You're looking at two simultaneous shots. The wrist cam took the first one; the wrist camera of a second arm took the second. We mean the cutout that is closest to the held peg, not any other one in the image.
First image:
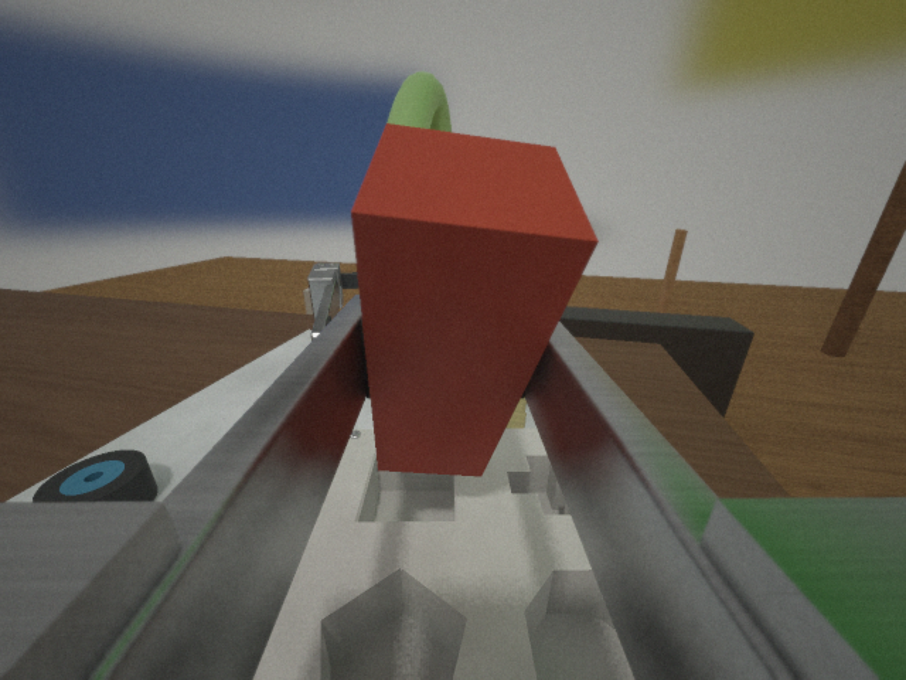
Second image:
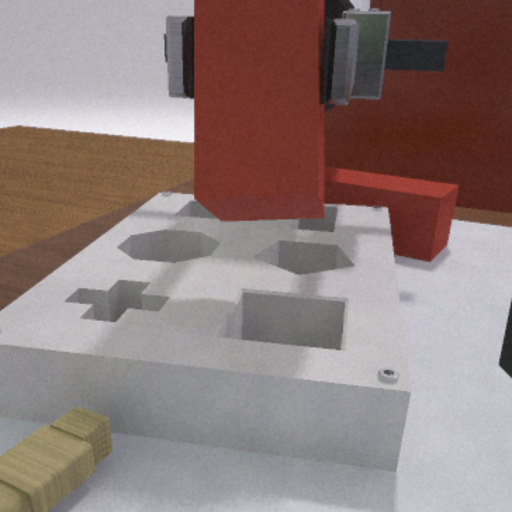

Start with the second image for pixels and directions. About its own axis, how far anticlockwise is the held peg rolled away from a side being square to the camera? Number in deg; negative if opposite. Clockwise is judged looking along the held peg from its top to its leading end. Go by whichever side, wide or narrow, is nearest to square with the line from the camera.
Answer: -9
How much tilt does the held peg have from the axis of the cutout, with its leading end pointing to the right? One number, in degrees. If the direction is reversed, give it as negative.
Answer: +3
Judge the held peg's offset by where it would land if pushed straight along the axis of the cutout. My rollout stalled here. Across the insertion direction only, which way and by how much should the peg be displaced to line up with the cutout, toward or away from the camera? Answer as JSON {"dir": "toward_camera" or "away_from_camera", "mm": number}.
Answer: {"dir": "toward_camera", "mm": 6.8}
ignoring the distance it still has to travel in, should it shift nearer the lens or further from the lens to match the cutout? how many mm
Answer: nearer the lens, 6.8 mm
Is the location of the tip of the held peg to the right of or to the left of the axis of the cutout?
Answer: Left
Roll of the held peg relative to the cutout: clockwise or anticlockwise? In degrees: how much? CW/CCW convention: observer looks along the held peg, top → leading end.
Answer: 0 deg
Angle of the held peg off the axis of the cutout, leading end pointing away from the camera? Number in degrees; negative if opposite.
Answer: -27
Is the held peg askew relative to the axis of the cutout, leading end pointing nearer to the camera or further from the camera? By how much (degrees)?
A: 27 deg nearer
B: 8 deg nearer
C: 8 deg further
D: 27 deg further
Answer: A
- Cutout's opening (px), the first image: [411, 482]
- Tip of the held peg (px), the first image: [433, 426]
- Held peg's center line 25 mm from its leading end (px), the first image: [439, 387]
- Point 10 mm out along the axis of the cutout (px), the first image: [410, 463]
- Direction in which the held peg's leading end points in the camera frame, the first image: [-0.12, 0.65, 0.75]
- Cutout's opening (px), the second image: [287, 316]
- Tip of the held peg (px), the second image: [264, 209]
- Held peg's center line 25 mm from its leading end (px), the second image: [264, 124]
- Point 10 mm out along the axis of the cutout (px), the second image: [289, 286]
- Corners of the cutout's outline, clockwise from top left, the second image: [243, 289], [345, 299], [341, 348], [220, 335]
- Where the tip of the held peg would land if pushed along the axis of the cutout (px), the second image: [260, 305]
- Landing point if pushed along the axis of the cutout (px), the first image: [433, 493]
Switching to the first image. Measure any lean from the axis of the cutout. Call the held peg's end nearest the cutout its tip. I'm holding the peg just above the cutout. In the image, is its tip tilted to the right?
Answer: No
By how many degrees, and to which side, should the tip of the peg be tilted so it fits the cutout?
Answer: 4° to the right
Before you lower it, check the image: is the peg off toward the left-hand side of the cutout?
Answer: No
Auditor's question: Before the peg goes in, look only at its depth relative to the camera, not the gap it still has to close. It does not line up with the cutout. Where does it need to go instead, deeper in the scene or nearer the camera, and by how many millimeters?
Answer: Deeper in the scene, 6.5 mm
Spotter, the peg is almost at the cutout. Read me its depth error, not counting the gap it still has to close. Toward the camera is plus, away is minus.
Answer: +6.5 mm
